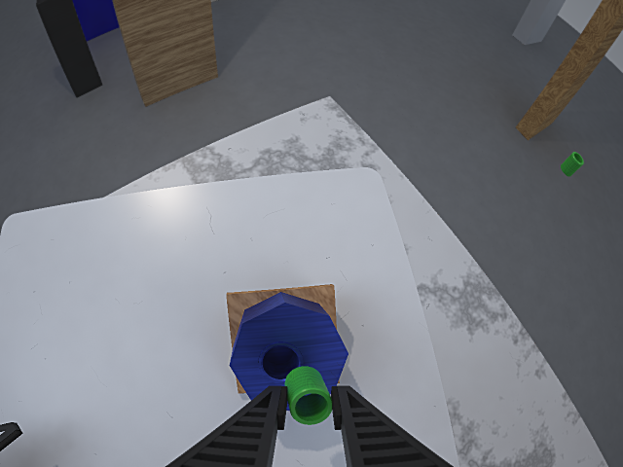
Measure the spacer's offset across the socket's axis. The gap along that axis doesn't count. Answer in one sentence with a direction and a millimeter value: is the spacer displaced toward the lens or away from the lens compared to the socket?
It is displaced 7 mm away from the lens.
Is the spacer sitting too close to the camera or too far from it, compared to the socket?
Too far
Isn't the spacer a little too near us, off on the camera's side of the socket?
No
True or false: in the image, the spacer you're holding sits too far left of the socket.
False
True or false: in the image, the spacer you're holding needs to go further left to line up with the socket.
True
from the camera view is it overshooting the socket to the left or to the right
to the right
